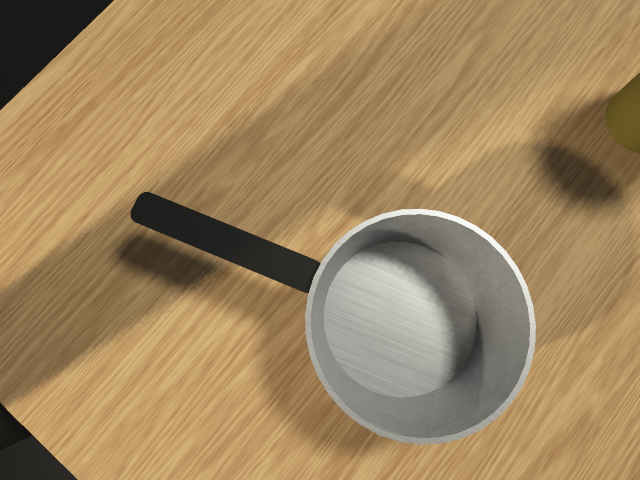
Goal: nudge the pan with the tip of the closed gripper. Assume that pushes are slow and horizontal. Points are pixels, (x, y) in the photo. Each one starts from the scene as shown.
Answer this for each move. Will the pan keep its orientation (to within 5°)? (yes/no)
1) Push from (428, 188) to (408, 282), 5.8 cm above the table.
yes
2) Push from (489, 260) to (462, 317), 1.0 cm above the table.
no
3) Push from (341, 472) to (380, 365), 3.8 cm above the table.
yes
